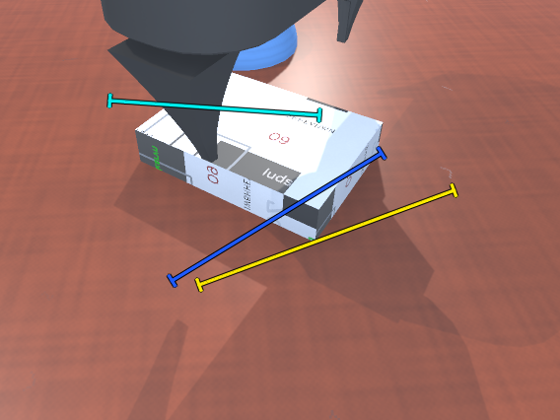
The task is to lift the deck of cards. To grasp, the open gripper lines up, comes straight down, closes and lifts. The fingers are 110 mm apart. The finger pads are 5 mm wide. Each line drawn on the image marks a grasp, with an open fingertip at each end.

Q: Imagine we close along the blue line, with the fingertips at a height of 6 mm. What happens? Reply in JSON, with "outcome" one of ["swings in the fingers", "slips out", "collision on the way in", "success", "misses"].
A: {"outcome": "slips out"}
